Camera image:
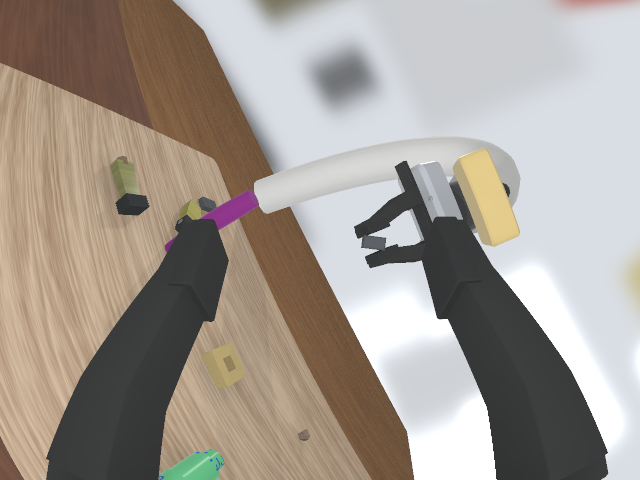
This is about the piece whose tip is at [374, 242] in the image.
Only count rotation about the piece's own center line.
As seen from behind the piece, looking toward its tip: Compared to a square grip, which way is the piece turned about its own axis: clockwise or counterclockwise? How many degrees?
29 deg counterclockwise
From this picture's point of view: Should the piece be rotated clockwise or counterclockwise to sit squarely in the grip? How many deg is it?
29 deg counterclockwise
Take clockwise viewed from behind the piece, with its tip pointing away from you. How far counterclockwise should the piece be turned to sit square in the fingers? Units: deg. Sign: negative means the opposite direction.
-29
